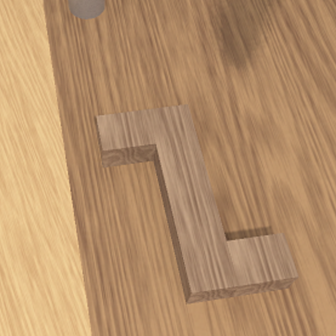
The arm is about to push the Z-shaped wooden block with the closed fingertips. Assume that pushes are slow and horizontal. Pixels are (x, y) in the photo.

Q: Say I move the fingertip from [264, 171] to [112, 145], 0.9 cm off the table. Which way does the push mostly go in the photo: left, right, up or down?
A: left

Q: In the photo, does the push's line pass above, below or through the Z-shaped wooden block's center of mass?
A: Above it

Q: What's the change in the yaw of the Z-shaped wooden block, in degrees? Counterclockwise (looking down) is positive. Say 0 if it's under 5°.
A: 35
